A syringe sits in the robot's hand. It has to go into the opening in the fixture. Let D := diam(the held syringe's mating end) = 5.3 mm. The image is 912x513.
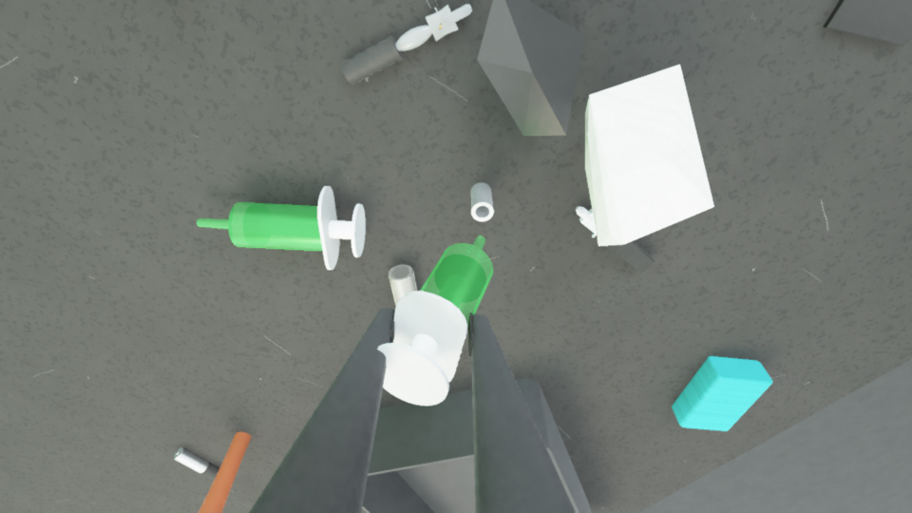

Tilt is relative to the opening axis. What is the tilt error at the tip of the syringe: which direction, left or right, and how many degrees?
Right, 18.7°
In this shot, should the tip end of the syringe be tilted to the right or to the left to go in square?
It should be tilted to the left.
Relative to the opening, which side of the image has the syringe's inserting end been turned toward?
Right
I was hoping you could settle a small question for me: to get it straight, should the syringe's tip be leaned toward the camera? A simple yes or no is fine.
Yes
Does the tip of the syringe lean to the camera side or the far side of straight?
It leans to the far side, by 2.3°.
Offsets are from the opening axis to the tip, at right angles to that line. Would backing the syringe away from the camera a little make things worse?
Yes
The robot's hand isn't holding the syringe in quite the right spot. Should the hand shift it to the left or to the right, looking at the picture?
It should shift it to the right.
